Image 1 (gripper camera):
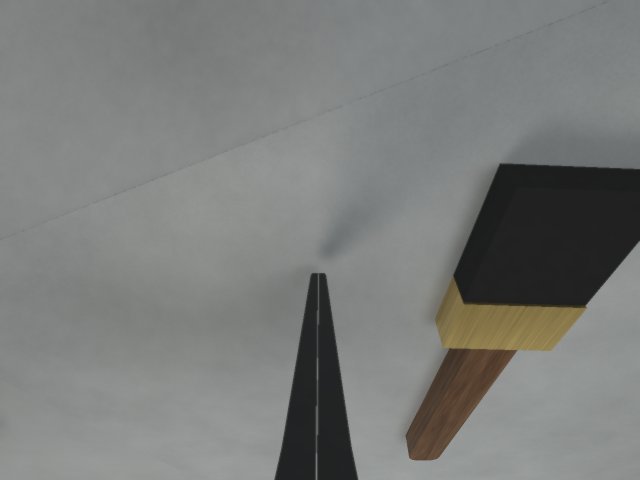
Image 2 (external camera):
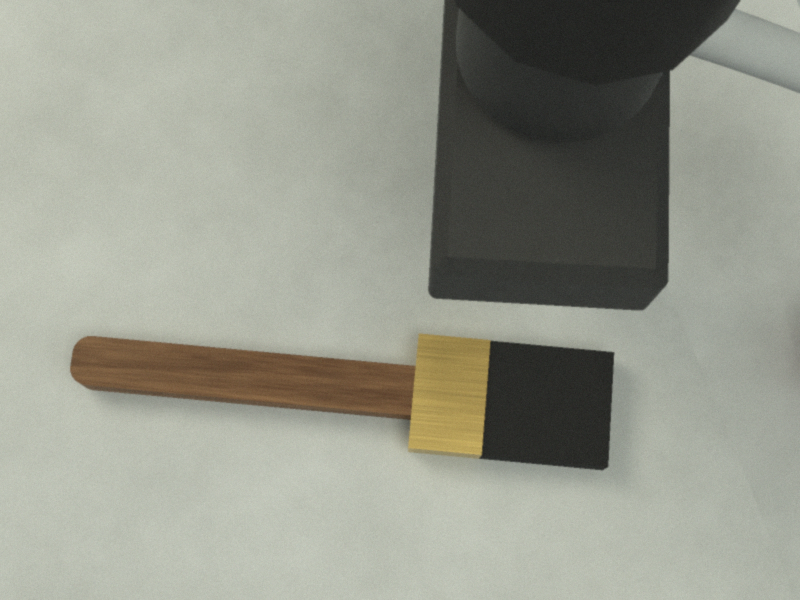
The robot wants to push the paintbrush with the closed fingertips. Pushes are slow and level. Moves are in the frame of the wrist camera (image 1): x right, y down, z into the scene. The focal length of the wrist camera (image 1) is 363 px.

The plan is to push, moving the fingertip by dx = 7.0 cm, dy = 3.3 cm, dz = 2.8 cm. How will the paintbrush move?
It slides along with almost no turn.
